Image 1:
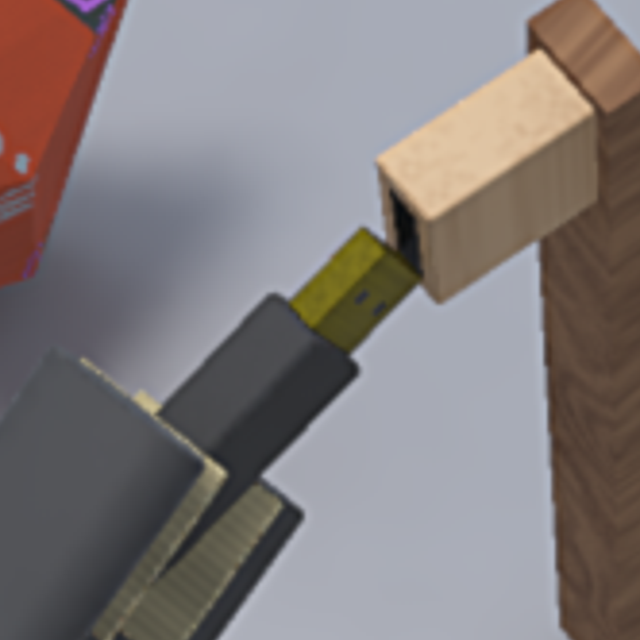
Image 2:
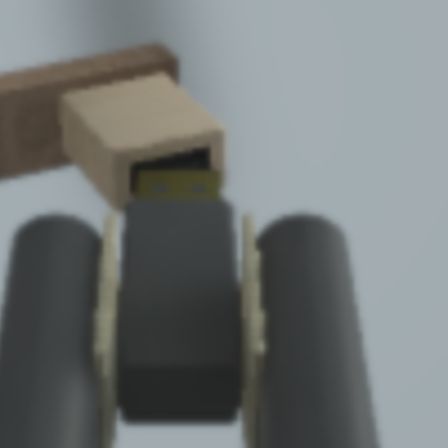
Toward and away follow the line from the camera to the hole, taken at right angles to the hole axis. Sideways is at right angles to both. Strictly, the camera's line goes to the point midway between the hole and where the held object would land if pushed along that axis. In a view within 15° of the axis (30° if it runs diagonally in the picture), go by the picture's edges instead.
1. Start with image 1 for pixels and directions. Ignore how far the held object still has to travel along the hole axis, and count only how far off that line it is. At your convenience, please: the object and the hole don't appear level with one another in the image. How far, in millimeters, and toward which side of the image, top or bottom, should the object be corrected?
Toward the top, 0.8 mm
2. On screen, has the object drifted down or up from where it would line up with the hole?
Down
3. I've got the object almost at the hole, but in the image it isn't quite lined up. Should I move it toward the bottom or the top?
top
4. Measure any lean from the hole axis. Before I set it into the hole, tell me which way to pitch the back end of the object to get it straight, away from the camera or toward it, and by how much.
Toward the camera by 20°
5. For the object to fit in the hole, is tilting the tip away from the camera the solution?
Yes
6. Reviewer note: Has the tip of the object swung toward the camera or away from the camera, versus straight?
The tip has swung 20° toward the camera.
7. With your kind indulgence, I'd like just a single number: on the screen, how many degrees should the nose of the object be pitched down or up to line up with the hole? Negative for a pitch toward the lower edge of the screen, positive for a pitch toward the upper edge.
-12°
